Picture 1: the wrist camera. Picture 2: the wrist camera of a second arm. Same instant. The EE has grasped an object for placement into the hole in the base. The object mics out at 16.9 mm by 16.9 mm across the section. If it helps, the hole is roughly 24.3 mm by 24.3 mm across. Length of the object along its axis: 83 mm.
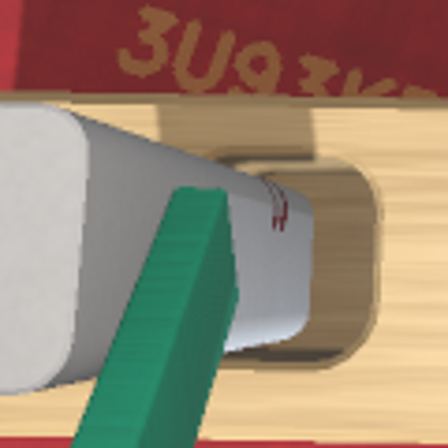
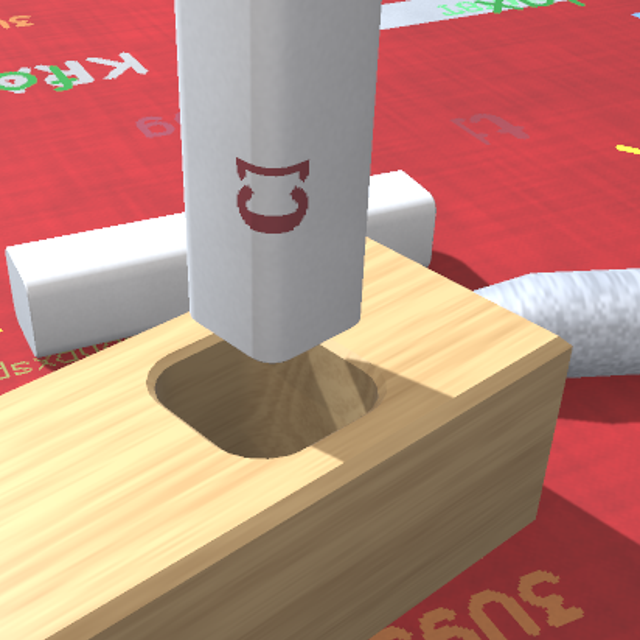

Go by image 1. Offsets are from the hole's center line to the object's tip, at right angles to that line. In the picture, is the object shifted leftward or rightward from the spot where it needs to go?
It's shifted leftward.
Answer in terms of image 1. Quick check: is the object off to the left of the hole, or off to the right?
It's off to the left.
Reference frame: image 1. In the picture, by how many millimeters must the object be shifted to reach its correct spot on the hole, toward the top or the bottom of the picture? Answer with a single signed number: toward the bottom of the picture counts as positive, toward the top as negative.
-0.9 mm
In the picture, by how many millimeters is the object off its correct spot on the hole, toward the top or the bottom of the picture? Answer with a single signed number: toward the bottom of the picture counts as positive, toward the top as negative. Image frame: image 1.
+0.9 mm
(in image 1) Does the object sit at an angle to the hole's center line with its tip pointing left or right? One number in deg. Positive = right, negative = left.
0.0
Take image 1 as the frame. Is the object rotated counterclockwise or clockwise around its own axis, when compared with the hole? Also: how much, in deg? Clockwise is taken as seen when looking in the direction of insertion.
0.5° counterclockwise
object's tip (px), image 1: (238, 263)
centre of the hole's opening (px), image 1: (272, 256)
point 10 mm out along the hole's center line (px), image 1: (255, 254)
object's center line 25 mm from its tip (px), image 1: (183, 259)
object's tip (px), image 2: (275, 316)
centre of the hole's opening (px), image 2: (266, 382)
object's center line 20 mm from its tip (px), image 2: (276, 163)
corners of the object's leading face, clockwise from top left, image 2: (179, 312), (279, 267), (371, 319), (269, 371)
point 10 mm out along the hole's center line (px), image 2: (266, 314)
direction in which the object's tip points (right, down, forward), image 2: [-0.01, 0.77, 0.64]
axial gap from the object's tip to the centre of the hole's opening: 8.4 mm
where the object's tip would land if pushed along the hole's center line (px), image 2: (274, 372)
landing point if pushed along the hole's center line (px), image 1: (253, 264)
